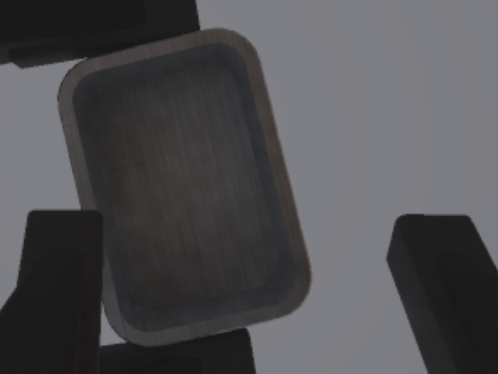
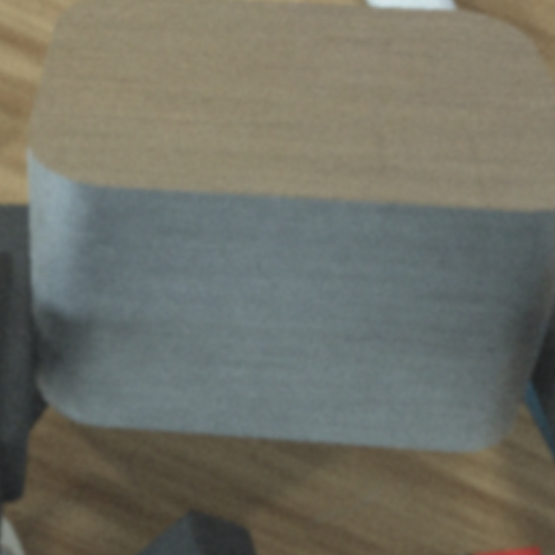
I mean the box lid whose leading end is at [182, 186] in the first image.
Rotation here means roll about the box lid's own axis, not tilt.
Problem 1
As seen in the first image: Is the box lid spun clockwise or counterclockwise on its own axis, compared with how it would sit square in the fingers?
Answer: Counterclockwise
